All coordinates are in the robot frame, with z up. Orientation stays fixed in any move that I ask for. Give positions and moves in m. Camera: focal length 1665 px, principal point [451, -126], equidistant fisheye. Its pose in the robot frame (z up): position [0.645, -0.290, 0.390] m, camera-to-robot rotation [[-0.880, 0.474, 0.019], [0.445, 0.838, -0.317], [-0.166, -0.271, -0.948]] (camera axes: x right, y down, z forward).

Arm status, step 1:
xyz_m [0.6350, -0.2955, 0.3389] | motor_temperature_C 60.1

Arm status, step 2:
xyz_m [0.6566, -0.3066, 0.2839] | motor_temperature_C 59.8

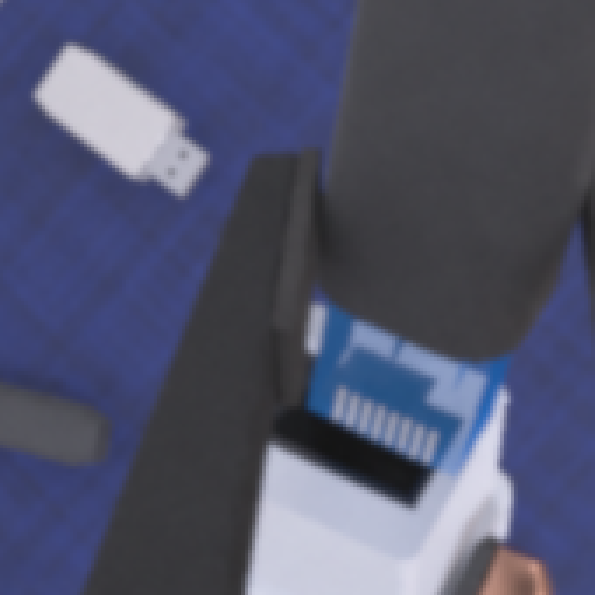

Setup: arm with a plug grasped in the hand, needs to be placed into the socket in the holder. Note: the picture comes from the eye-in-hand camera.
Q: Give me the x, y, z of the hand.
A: [0.6566, -0.3066, 0.2839]
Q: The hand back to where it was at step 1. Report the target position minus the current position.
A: [-0.0216, 0.0111, 0.0550]
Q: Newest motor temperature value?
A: 59.8 C
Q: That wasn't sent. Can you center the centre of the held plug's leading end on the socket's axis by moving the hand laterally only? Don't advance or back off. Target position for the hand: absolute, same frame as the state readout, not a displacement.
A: [0.6591, -0.3085, 0.2842]
